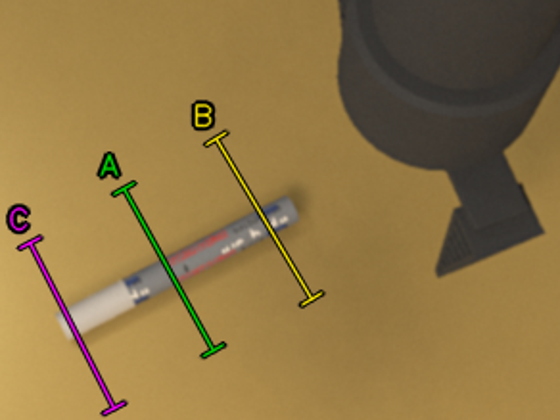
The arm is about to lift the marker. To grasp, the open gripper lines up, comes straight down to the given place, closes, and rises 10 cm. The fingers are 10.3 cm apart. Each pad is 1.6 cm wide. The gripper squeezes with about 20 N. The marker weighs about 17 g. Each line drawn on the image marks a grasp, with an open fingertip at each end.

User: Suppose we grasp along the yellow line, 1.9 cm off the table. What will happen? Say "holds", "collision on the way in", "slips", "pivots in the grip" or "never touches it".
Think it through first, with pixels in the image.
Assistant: Open fingertips: (216, 138) and (311, 299)
Way in: clear.
Between the pads: nothing. They close 0.3 cm short of it.
Answer: never touches it
